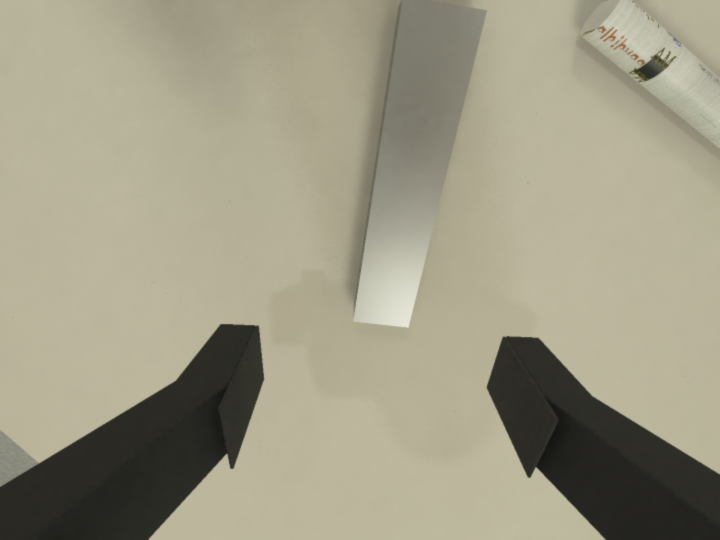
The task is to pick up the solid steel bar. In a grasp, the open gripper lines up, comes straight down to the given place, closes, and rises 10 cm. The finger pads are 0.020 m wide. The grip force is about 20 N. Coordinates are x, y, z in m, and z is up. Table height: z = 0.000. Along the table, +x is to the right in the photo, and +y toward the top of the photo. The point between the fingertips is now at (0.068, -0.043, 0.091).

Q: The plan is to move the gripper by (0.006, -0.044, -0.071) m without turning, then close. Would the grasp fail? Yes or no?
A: Yes

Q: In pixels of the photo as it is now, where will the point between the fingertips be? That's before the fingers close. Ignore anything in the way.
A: (380, 330)

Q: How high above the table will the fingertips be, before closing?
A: 0.020 m

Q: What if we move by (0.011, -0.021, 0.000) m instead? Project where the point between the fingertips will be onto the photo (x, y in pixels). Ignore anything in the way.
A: (413, 407)

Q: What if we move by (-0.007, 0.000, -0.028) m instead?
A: (356, 305)

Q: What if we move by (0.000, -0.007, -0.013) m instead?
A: (376, 348)

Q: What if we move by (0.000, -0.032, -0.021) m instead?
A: (373, 383)
